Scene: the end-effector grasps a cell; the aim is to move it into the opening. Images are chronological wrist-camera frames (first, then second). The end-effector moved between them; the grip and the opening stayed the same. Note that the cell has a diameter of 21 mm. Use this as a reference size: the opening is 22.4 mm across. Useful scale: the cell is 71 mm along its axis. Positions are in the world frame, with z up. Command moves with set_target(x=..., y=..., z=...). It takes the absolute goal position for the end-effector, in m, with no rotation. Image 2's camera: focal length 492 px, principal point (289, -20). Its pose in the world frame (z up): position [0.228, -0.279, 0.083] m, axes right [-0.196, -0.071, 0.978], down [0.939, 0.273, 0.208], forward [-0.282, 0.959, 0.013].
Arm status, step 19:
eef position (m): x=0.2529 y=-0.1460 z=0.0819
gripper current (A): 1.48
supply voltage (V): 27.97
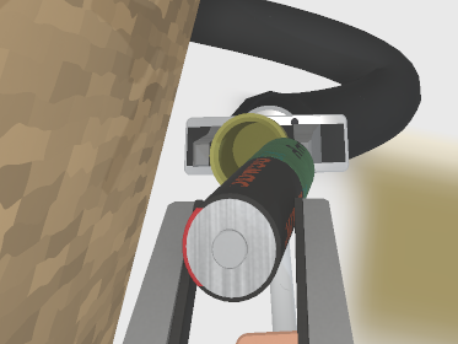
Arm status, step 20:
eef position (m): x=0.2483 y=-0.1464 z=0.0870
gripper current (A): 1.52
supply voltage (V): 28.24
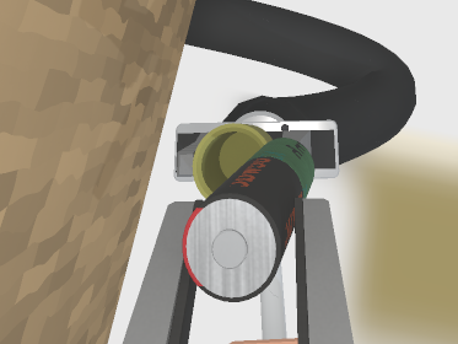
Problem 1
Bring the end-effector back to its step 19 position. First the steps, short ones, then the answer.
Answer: Now at x=0.2483 y=-0.1464 z=0.0870
Move by x=0.0046 y=0.0004 z=-0.0051
x: 0.2483 + 0.0046 = 0.2529
y: -0.1464 + 0.0004 = -0.1460
z: 0.0870 - 0.0051 = 0.0819
=> set_target(x=0.2529, y=-0.1460, z=0.0819)
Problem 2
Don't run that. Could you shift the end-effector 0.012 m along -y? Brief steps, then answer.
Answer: Now at x=0.2483 y=-0.1464 z=0.0870
Move by x=0.0000 y=-0.0120 z=0.0000
x: 0.2483 + 0.0000 = 0.2483
y: -0.1464 - 0.0120 = -0.1584
z: 0.0870 + 0.0000 = 0.0870
=> set_target(x=0.2483, y=-0.1584, z=0.0870)
